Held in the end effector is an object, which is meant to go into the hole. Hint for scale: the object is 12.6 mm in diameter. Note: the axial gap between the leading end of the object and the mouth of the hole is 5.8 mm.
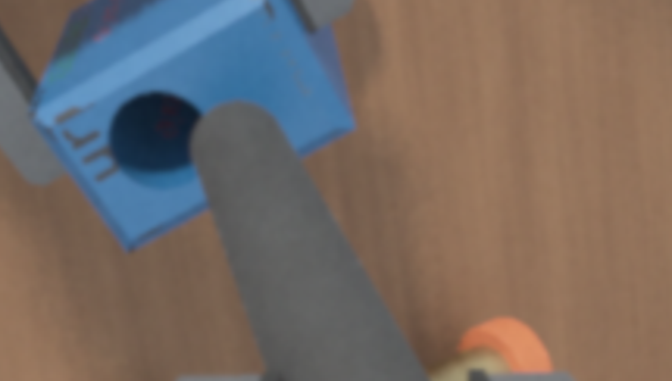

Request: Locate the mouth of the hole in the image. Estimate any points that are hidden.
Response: (160, 141)

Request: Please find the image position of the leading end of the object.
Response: (237, 145)

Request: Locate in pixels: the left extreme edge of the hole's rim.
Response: (107, 135)

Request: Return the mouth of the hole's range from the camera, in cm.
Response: 17.4 cm

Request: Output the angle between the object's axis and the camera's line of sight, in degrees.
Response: 19

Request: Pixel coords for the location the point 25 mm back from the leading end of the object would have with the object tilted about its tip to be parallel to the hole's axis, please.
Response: (237, 222)

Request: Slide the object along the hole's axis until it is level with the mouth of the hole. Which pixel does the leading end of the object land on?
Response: (237, 130)

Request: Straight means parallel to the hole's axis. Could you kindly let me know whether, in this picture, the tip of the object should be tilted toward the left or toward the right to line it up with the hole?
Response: The tip should be tilted toward the right.

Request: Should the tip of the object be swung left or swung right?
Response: It should be swung right.

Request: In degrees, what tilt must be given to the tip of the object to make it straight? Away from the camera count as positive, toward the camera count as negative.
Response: -4°

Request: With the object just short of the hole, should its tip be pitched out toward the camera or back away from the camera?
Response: Out toward the camera

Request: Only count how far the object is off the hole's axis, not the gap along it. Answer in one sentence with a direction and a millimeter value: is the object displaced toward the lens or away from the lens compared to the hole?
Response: It is displaced 2.8 mm toward the lens.
